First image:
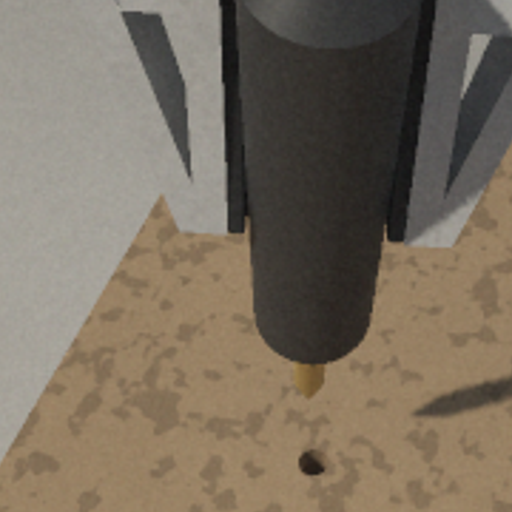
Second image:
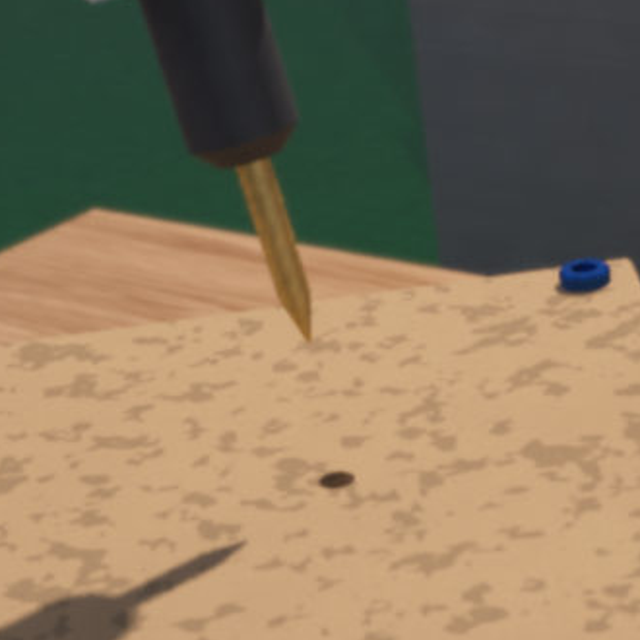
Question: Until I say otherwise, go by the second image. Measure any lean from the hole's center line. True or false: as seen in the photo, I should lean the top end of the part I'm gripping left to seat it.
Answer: False

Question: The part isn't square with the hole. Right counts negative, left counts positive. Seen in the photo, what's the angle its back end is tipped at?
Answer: 9°

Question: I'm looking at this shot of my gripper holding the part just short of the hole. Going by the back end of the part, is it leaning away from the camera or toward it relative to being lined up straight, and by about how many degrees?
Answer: Away from the camera, 9°

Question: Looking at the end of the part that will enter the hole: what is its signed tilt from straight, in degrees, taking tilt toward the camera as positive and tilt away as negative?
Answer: 9°

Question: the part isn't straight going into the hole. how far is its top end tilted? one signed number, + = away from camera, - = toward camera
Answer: +9°
